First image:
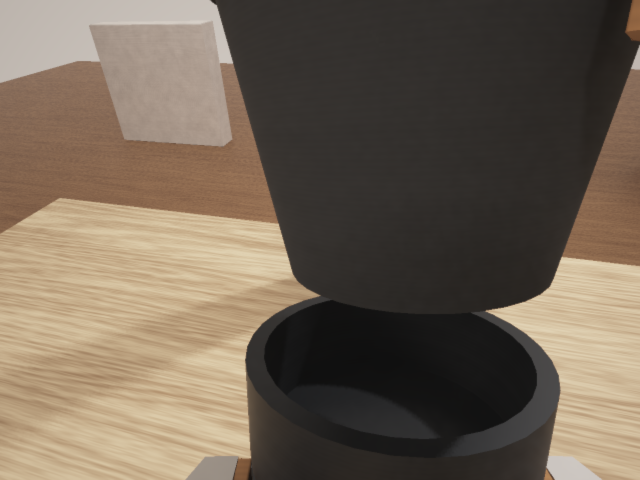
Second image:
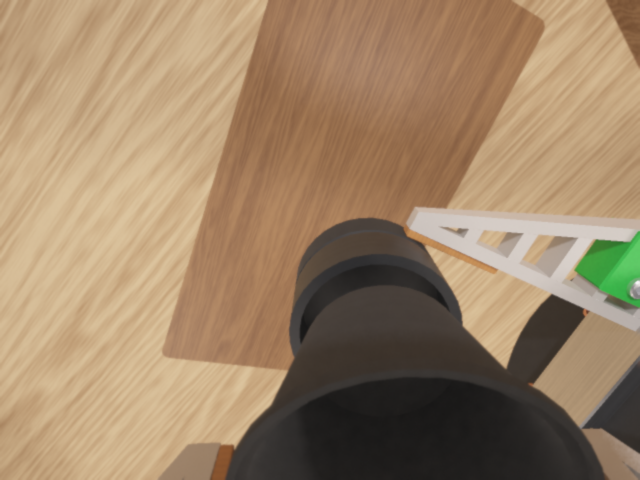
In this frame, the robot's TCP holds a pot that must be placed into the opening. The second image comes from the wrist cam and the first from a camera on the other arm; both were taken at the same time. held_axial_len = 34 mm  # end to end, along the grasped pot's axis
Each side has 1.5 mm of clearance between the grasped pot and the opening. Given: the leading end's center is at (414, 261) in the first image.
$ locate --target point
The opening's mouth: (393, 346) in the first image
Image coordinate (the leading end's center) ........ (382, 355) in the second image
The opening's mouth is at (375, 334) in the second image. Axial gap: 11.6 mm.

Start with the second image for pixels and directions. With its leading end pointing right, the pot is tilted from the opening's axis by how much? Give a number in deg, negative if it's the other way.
2
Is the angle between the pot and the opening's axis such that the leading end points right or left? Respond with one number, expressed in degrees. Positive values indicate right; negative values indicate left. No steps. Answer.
2
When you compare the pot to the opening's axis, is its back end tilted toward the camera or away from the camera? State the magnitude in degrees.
Away, 2°
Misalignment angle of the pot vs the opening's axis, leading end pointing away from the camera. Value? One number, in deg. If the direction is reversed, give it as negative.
-2
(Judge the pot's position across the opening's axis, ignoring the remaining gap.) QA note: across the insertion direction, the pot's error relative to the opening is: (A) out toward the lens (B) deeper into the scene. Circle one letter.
A
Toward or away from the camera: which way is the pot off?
Toward the camera
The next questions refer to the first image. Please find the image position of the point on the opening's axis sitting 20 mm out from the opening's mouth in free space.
(402, 198)
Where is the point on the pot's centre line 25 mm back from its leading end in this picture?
(418, 50)
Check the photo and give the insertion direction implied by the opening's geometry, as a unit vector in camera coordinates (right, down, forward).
[0.00, 0.96, 0.28]
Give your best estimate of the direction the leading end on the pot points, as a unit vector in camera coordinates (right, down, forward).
[0.04, 0.96, 0.27]
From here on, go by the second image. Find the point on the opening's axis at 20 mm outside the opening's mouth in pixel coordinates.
(387, 394)
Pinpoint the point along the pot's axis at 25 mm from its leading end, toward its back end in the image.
(399, 462)
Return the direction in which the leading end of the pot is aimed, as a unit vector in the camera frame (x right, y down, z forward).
[0.04, -0.38, 0.92]
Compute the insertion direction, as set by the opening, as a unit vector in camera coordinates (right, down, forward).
[0.01, -0.35, 0.94]
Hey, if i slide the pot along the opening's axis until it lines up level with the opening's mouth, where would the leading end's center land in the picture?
(376, 325)
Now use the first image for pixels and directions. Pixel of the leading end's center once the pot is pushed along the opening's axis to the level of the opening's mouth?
(409, 342)
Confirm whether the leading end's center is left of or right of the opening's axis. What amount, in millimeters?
Right, 2 mm
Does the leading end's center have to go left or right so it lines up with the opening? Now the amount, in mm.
Left, 2 mm
